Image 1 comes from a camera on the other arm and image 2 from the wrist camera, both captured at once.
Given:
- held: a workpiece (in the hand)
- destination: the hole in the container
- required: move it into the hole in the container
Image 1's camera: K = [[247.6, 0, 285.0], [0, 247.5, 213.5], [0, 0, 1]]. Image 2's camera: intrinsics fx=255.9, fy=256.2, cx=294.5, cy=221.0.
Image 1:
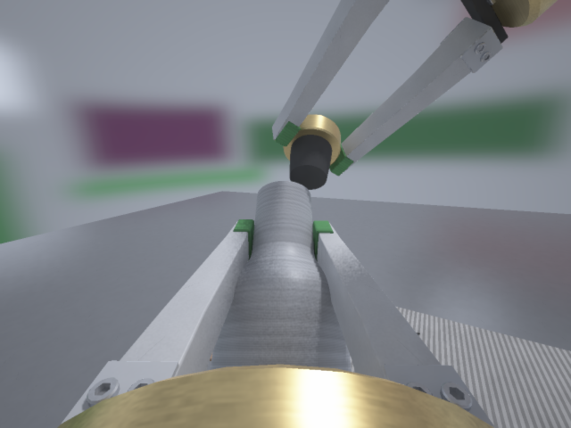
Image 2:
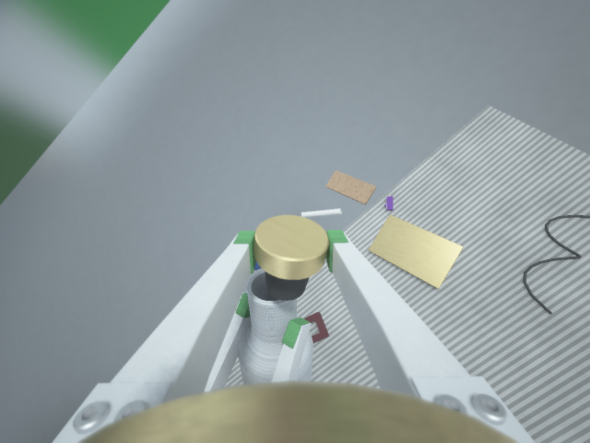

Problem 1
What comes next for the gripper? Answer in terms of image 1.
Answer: Swing the workpiece's rear end 7.4° to the left, pivoting on its leading end. Shift the workpiece 17 mm to the left and 4 mm further from the camera. Then push it straight in.

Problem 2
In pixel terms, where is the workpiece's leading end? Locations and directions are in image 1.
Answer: (307, 178)

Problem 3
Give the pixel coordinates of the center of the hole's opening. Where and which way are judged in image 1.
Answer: (284, 197)

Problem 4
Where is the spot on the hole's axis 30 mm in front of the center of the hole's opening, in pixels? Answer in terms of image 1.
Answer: (284, 165)

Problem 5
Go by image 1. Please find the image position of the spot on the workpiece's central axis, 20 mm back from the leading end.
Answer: (310, 158)

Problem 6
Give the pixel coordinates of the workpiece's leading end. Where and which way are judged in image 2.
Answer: (285, 284)

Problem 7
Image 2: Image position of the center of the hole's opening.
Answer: (272, 284)

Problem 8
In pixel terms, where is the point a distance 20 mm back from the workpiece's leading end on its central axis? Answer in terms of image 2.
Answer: (288, 263)

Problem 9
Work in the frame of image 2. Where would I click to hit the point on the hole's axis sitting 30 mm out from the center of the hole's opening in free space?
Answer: (270, 253)

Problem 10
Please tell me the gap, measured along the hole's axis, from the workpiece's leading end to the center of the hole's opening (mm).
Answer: 14

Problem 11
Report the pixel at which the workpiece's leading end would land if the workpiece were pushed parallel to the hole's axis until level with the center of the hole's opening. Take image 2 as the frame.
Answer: (286, 298)

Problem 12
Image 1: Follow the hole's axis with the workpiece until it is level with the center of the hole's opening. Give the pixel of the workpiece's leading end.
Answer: (308, 193)
